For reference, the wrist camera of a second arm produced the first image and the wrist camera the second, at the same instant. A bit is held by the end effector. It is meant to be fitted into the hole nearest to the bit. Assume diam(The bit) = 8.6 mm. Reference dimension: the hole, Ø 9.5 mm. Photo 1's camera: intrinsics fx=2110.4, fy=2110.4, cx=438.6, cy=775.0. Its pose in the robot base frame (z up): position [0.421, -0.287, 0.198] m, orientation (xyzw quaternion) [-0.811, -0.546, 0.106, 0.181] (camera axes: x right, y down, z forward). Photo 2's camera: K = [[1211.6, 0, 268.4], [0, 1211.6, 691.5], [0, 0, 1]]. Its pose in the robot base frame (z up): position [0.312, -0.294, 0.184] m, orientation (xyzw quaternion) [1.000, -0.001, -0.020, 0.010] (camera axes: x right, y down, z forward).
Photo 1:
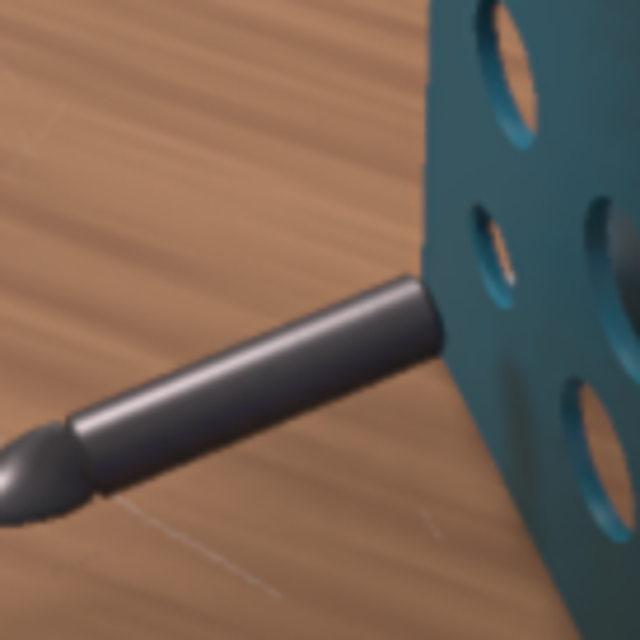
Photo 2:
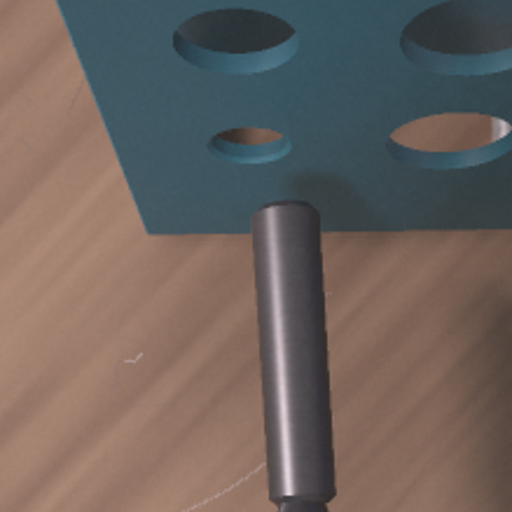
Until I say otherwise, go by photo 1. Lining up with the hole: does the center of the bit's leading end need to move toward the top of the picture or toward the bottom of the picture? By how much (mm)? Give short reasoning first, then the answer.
Leading end at (430, 312), hole at (490, 256)
Gap along the axis ≈ 8.1 mm
Pushed straight in, it lands at (509, 286)
Its miss has a component of 35.0 px toward the bottom of the picture
Scale that way ≈ 10.6 px/mm
Offset = 35.0 / 10.6 = 3.3 mm
Final answer: Up, 3.3 mm
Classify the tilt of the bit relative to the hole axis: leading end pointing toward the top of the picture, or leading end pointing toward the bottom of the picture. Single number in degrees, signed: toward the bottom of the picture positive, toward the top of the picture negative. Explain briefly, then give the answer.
Leading end at (430, 312)
30 mm back along its center line: (141, 434)
If it were straight, that would be at (132, 409)
The difference has a component of 26.9 px toward the bottom of the picture
At about 10.97 px/mm, that's 26.9 / 10.97 = 2.5 mm
Its rear end leans asin(2.5 / 30) = 5° that way, so its leading end points toward the top of the picture
Final answer: -5
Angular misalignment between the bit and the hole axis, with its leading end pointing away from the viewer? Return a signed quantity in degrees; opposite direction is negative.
-1
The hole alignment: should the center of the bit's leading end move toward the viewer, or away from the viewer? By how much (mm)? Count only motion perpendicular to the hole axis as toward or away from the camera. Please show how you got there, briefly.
Photo 1: leading end at (430, 312), hole at (490, 256)
Photo 2: leading end at (284, 209), hole at (249, 146)
Let g be the gap along the axis, d the offset away from photo 1's camera, and s the offset downward in photo 1
s ≈ 3.3 mm
In photo 1 it looks 7.0 mm out along the axis: 0.96 g + 0.28 d = 7.0
In photo 2 it looks 4.4 mm across the axis (right is positive): -0.52 d + 0.85 s = 4.4
Solving: g = 8.2 mm, d = -3.1 mm
Final answer: Away, 3.1 mm
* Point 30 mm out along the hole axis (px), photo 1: (199, 349)
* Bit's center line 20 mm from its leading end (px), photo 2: (294, 372)
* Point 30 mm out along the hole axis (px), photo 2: (249, 387)
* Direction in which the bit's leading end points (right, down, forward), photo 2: [-0.06, -1.00, -0.07]
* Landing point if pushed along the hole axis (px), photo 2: (284, 143)
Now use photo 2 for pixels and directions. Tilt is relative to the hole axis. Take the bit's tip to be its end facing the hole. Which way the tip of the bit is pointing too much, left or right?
It points too much to the left.
